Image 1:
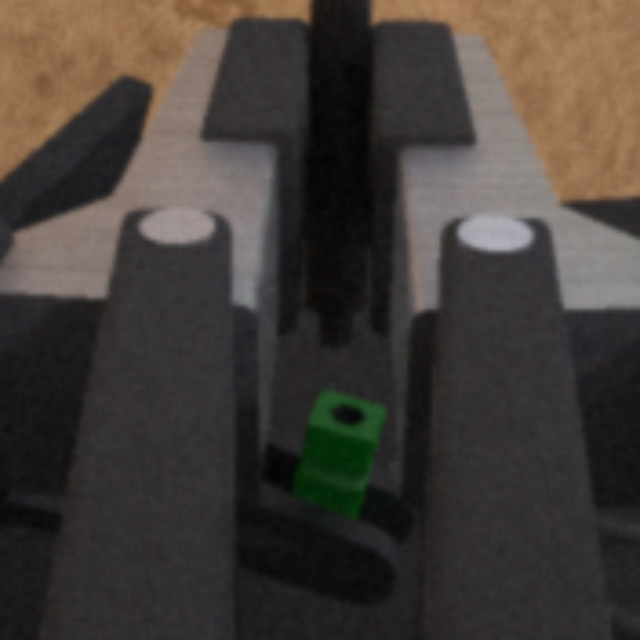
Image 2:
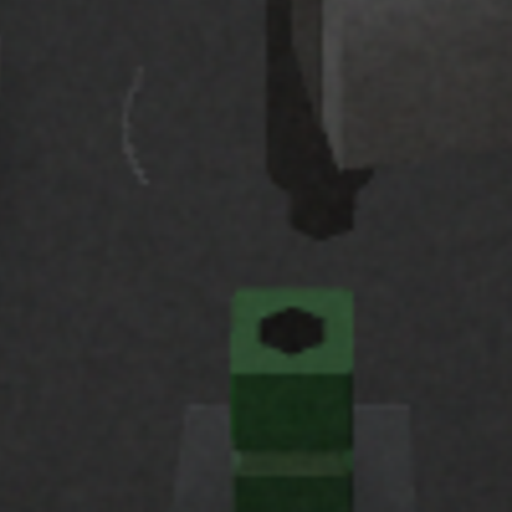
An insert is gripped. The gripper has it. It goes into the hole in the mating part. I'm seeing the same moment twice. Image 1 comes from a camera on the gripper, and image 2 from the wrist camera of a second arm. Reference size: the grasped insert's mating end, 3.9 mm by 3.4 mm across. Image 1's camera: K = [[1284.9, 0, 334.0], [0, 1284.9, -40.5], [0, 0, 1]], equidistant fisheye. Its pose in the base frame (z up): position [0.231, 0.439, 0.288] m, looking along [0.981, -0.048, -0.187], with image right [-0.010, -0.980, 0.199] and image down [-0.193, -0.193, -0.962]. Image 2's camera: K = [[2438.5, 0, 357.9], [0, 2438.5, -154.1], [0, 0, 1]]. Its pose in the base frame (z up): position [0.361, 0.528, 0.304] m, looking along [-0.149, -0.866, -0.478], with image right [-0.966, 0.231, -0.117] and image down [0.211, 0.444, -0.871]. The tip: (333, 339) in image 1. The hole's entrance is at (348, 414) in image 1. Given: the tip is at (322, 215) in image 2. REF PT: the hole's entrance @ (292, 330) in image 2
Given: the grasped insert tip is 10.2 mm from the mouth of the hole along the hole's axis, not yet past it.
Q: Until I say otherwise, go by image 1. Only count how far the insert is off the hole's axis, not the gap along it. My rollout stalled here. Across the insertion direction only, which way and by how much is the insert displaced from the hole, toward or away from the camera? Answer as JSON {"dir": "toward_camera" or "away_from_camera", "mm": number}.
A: {"dir": "toward_camera", "mm": 1.4}
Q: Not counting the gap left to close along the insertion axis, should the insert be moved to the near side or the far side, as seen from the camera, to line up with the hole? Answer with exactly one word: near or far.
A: far
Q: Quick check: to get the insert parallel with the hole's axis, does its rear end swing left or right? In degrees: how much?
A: right, 9°
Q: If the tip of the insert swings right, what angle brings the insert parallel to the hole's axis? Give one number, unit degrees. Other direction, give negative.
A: -9
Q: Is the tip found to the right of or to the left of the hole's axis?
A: left
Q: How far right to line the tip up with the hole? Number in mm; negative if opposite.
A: +3.2
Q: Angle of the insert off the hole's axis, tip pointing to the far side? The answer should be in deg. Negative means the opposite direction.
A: -1
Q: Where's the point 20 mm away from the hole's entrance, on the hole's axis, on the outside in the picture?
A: (384, 259)
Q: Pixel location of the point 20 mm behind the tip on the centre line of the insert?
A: (337, 163)
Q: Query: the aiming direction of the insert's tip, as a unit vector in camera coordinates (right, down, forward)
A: [-0.02, 0.96, 0.27]
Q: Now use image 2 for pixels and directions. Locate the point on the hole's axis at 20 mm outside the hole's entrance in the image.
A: (287, 26)
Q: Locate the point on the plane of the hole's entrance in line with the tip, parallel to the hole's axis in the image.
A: (323, 367)
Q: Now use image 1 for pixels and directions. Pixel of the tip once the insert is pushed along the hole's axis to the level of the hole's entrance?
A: (316, 416)
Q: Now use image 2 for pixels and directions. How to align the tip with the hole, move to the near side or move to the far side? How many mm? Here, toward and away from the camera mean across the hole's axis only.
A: far side, 3.1 mm
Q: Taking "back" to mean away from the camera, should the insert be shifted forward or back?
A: back
